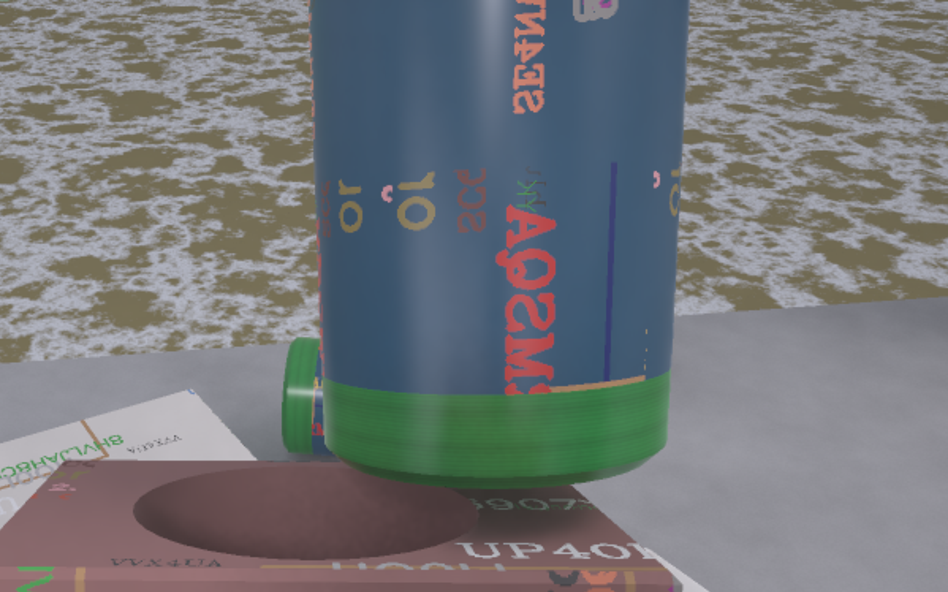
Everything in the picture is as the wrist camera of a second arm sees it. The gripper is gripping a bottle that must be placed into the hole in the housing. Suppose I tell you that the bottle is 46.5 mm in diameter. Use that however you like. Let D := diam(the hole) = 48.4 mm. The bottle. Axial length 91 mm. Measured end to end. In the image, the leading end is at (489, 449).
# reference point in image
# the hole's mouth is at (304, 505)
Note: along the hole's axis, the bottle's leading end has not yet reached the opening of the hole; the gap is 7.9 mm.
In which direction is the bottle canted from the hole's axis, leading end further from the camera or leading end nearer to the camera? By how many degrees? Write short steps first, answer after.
Leading end at (489, 449)
50 mm back along its center line: (491, 71)
If it were straight, that would be at (511, 71)
The difference has a component of 1.1 px nearer to the camera
At about 1.38 px/mm, that's 1.1 / 1.38 = 0.8 mm
Its back end leans asin(0.8 / 50) = 1° that way, so its leading end points further from the camera
Answer: 1 deg further

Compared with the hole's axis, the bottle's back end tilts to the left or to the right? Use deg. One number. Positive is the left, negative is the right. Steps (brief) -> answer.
Leading end at (489, 449)
50 mm back along its center line: (491, 71)
If it were straight, that would be at (511, 71)
The difference has a component of 20.1 px to the left
At about 7.92 px/mm, that's 20.1 / 7.92 = 2.5 mm
Its back end leans asin(2.5 / 50) = 3° that way, so its leading end points to the right
Answer: 3

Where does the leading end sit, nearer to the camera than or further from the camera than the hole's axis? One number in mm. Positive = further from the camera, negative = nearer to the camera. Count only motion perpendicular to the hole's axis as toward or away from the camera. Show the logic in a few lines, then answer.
Leading end at (489, 449), hole at (304, 505)
Gap along the axis ≈ 7.9 mm
Pushed straight in, it lands at (486, 503)
Its miss has a component of 9.3 px further from the camera
Scale that way ≈ 1.85 px/mm
Offset = 9.3 / 1.85 = 5.0 mm
Answer: 5.0
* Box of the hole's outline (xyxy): [133, 466, 478, 559]
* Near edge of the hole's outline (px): (284, 559)
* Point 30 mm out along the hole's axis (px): (307, 290)
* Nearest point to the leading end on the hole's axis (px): (305, 451)
